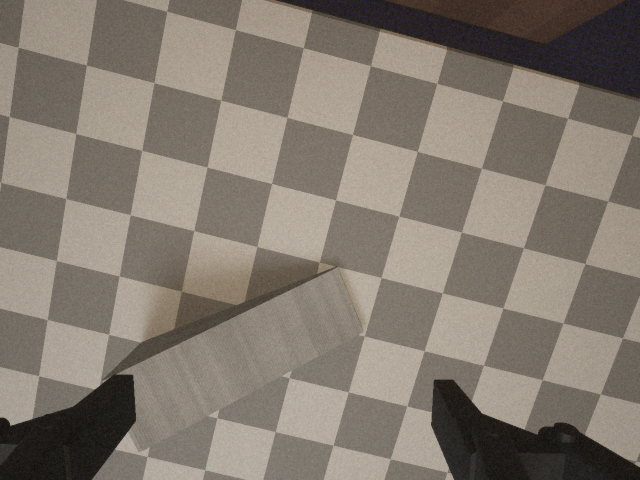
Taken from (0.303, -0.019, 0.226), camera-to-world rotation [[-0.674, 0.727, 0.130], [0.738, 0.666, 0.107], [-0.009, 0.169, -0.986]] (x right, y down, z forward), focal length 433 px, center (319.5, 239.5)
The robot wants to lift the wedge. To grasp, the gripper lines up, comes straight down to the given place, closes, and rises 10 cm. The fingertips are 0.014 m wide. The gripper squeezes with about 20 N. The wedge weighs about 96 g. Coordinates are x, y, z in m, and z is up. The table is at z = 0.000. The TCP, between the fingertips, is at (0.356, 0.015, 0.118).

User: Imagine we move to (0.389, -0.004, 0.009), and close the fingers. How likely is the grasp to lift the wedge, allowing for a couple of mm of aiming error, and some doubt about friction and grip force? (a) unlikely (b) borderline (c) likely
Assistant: a

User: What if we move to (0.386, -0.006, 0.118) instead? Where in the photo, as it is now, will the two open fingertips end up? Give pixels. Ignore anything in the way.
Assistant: (6, 424) and (299, 429)

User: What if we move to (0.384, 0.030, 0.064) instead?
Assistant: (178, 396) and (376, 400)
